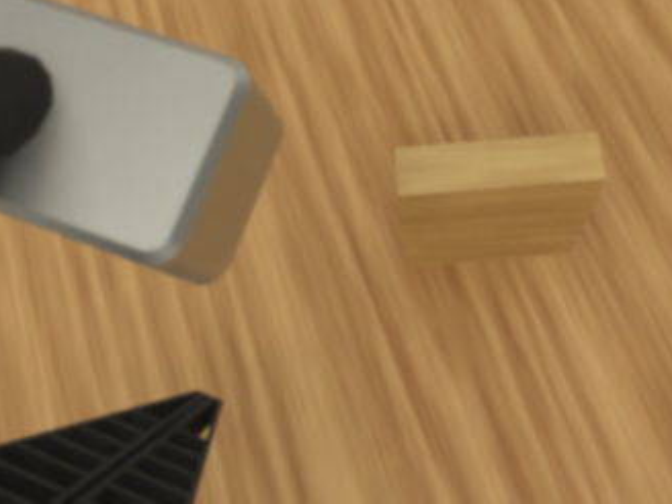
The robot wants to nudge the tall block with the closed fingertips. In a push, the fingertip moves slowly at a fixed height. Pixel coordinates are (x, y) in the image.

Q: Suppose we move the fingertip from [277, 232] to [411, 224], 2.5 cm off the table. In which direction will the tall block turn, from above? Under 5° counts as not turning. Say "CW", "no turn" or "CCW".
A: no turn
